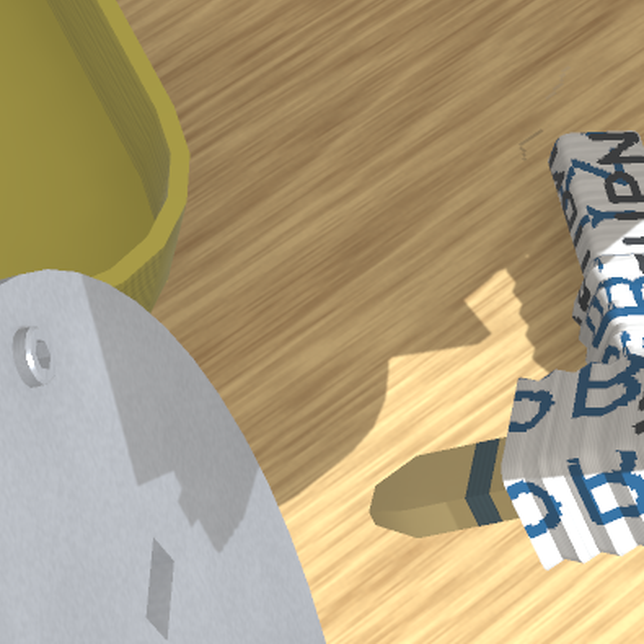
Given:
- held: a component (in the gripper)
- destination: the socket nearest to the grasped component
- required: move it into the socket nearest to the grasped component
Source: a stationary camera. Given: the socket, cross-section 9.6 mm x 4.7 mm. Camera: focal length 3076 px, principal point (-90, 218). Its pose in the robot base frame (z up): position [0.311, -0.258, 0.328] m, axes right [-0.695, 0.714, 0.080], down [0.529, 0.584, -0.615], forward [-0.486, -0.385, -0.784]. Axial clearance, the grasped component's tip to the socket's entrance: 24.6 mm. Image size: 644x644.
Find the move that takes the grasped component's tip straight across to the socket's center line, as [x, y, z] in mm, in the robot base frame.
[1.2, 2.9, -2.3]
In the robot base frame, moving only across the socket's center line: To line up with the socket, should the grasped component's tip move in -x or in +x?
+x
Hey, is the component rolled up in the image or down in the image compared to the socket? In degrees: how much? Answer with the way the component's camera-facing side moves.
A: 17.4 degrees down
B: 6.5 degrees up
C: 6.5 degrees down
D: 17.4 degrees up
D
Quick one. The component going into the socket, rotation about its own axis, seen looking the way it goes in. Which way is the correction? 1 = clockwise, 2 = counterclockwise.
2
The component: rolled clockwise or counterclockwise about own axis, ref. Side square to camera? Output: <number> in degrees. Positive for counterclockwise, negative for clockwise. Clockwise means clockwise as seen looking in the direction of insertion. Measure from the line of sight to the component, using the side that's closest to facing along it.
+36.0
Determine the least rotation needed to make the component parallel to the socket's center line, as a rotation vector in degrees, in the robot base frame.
[0, 0, 0]
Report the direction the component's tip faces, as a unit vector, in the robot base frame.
[0.49, -0.65, -0.58]
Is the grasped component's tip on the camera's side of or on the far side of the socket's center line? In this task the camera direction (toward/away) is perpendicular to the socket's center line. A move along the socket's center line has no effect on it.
camera's side
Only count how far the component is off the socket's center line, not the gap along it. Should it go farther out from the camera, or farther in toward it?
Farther out from the camera, 0.6 mm.
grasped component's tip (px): (375, 505)
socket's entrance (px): (160, 588)
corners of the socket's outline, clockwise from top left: (153, 537), (174, 561), (167, 641), (145, 617)
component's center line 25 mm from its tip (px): (622, 454)
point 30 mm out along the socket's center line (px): (437, 533)
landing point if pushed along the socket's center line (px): (149, 551)
